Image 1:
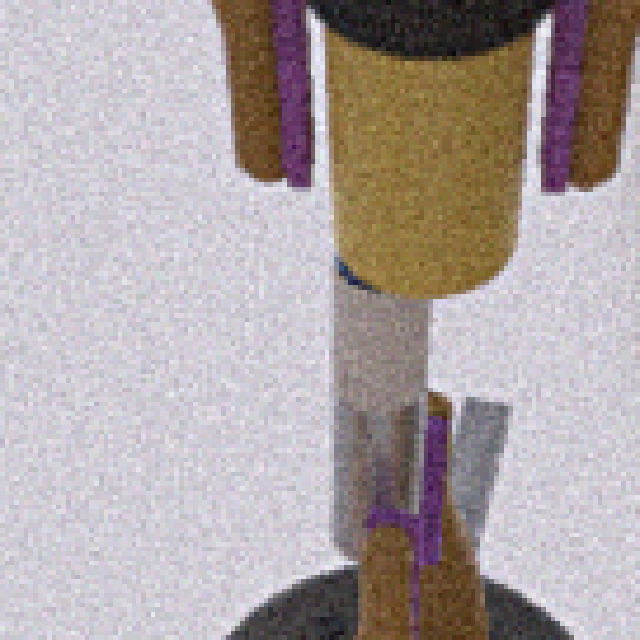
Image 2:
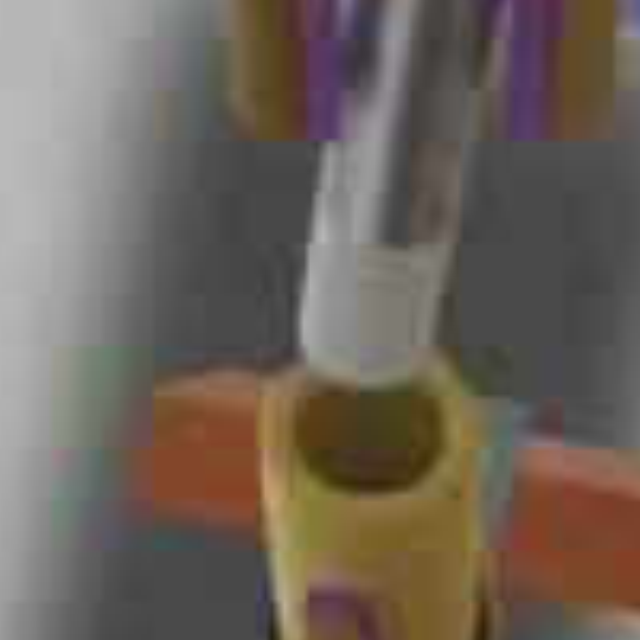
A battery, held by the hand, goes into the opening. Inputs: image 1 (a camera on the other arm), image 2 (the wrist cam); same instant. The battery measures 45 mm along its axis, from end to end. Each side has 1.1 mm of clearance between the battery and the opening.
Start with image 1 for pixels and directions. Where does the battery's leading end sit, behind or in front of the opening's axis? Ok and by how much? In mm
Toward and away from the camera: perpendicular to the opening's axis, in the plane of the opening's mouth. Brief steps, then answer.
Image 1: tip at (383, 259), opening at (425, 231)
Image 2: tip at (363, 338), opening at (371, 426)
Let g be the gap along the axis, d the offset away from image 1's camera, and s the offset to the right in image 1
s ≈ -4.2 mm
In image 1 it looks 3.0 mm out along the axis: 0.68 g - 0.74 d - 0.01 s = 3.0
In image 2 it looks -0.3 mm across the axis (right is positive): -0.96 d - 0.27 s = -0.3
Solving: g = 6.0 mm, d = 1.5 mm
Answer: behind, 1.5 mm
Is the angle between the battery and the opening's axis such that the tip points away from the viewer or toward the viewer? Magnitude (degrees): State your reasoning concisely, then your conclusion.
Tip at (383, 259)
30 mm back along its center line: (376, 457)
If it were straight, that would be at (384, 430)
The difference has a component of 28.3 px toward the viewer
At about 7.11 px/mm, that's 28.3 / 7.11 = 4.0 mm
Its back end leans asin(4.0 / 30) = 8° that way, so its tip points away from the viewer
Answer: away, 8°
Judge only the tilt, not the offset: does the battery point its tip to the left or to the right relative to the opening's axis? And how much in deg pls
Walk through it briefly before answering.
Tip at (383, 259)
30 mm back along its center line: (376, 457)
If it were straight, that would be at (384, 430)
The difference has a component of 7.7 px to the left
At about 8.71 px/mm, that's 7.7 / 8.71 = 0.9 mm
Its back end leans asin(0.9 / 30) = 2° that way, so its tip points to the right
Answer: right, 2°
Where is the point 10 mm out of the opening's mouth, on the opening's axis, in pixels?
(424, 297)
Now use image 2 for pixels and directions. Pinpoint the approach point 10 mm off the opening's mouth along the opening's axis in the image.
(368, 350)
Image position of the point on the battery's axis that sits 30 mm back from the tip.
(412, 73)
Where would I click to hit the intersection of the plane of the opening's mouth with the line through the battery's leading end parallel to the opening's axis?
(365, 383)
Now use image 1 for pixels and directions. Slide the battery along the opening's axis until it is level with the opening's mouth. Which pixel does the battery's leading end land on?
(382, 219)
